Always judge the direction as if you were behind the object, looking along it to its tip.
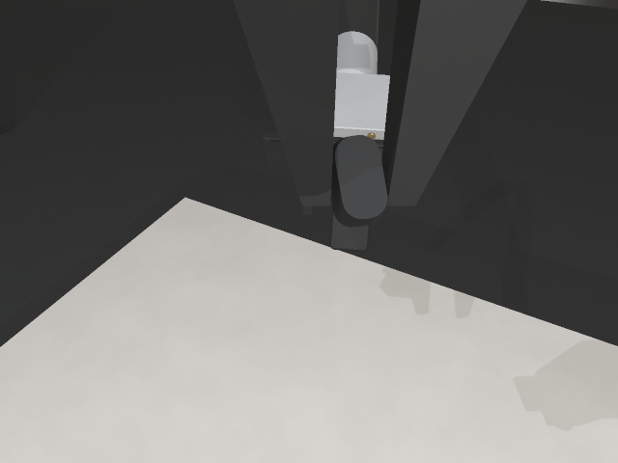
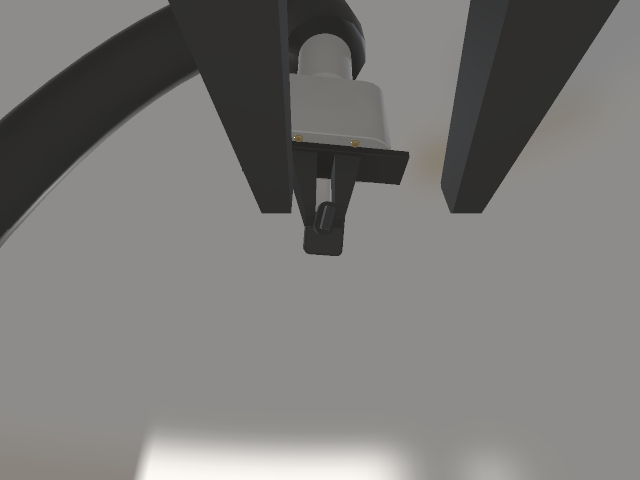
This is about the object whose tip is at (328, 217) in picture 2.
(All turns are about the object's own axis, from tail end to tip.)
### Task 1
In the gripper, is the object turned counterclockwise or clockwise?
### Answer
counterclockwise

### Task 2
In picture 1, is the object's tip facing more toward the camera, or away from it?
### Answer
away

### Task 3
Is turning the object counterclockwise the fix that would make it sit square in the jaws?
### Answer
no
